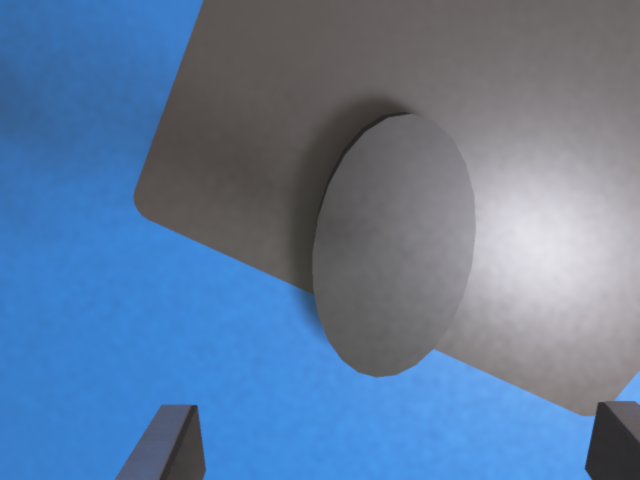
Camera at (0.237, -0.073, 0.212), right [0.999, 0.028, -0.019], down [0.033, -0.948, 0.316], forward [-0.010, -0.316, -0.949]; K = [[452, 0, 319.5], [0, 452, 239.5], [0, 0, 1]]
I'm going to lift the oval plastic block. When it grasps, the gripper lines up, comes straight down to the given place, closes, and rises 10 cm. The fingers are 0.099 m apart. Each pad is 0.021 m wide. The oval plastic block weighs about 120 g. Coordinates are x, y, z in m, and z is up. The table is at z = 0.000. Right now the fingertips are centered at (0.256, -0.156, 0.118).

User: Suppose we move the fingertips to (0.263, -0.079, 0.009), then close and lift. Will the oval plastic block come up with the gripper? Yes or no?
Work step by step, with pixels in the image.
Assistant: Open fingertips: (274, 110) and (504, 105)
Their height above the table: 0.009 m
Way in: clear.
The fingers overlap it by 0.010 m from their tips.
They only catch its edge, so the first finger pushes it aside.
Answer: No

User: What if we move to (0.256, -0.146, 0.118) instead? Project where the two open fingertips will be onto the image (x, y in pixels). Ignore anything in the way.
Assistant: (199, 404) and (598, 401)

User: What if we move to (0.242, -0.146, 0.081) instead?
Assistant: (187, 327) and (489, 323)

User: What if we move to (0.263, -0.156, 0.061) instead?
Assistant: (261, 328) and (526, 325)

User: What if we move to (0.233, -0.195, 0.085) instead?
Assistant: (168, 456) and (449, 455)

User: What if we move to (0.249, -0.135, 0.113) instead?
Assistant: (176, 355) and (570, 351)

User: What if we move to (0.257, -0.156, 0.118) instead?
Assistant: (204, 437) and (592, 435)
